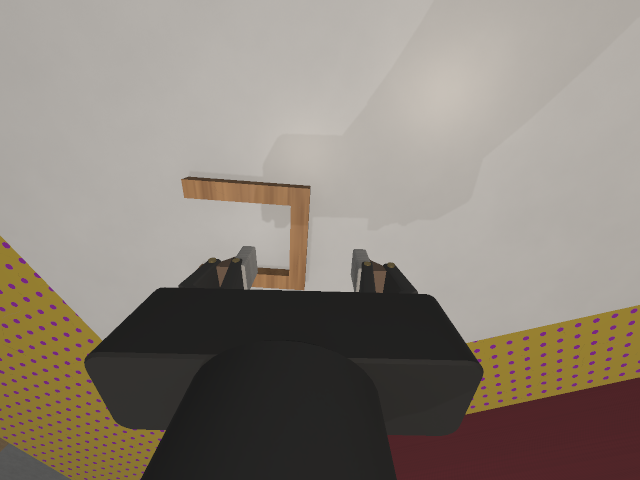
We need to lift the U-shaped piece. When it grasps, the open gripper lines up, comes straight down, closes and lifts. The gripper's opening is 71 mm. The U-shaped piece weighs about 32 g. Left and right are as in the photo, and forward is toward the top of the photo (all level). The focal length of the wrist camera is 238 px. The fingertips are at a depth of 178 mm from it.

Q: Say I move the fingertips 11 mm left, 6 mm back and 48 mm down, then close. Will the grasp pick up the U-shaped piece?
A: Yes

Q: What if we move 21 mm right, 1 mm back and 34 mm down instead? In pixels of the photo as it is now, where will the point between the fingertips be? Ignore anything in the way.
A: (331, 243)
